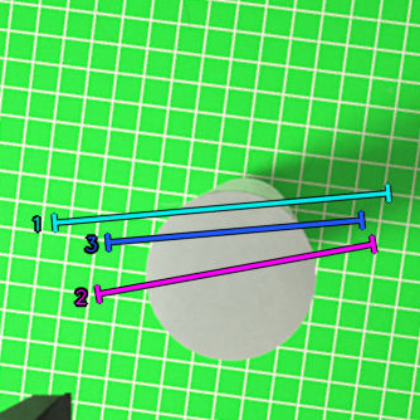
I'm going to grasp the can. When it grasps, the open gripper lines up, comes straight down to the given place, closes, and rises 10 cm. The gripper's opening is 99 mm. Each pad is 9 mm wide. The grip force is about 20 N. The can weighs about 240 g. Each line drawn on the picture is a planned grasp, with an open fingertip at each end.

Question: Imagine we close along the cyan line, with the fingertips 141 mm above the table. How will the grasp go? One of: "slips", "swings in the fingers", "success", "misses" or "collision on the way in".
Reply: misses
